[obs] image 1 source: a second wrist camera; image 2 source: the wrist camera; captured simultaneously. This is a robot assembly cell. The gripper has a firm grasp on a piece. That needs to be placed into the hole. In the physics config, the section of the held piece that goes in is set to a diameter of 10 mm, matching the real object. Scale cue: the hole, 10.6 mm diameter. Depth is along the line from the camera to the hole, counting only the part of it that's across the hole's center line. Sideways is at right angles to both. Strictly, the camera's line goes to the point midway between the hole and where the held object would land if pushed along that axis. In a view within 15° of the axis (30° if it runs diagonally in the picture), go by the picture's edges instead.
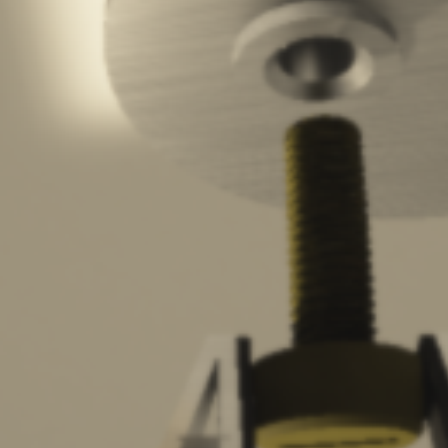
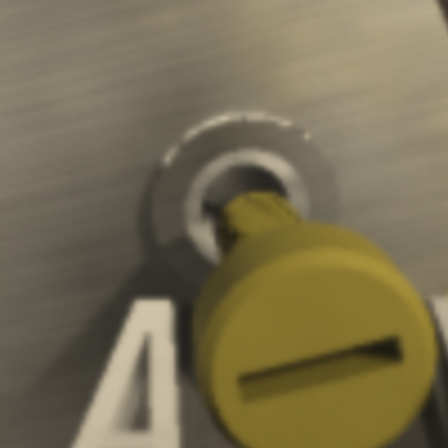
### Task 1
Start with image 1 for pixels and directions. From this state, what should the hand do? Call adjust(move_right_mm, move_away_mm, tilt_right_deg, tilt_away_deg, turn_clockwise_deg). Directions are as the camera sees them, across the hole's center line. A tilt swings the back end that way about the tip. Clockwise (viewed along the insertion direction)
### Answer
adjust(0.1, 0.1, 0, 0, 0)
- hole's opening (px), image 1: (318, 70)
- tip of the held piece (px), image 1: (322, 134)
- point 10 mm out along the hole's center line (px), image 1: (323, 135)
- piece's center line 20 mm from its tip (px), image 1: (331, 282)
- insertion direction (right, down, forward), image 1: [0.01, -0.87, 0.49]
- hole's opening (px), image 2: (247, 210)
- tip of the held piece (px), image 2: (258, 234)
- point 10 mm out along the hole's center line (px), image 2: (257, 233)
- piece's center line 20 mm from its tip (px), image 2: (285, 292)
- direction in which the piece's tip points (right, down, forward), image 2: [0.00, -0.15, 0.99]
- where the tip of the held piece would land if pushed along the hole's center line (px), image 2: (248, 211)
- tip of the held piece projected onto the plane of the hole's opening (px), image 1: (317, 70)
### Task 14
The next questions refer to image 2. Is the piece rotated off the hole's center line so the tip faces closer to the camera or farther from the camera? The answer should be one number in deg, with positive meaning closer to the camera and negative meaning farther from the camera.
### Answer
0
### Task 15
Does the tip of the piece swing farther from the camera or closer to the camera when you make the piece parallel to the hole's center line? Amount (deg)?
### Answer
0 degrees
